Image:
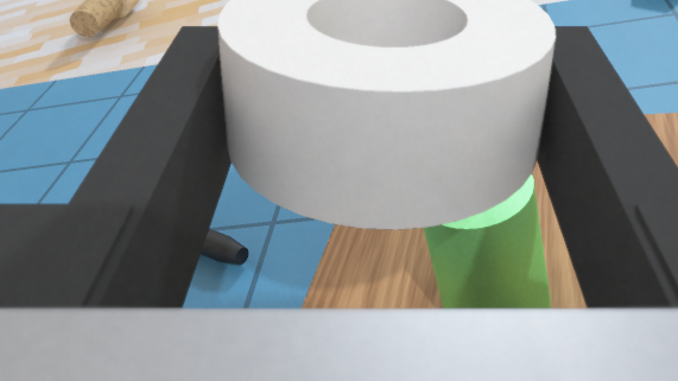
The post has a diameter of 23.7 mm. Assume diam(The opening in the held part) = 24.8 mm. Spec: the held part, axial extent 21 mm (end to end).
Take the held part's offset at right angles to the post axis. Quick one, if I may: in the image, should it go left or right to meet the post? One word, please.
right

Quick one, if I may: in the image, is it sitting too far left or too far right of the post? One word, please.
left

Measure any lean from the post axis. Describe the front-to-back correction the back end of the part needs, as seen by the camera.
Leaning toward the camera

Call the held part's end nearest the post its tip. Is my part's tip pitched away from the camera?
No.

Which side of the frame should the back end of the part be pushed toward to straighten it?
Left

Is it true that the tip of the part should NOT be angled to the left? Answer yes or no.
yes

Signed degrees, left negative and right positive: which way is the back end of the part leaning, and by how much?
+14°

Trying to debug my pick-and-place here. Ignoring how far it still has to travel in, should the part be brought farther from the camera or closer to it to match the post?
Farther

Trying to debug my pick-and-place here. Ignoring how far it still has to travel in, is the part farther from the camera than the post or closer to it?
Closer

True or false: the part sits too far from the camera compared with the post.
False
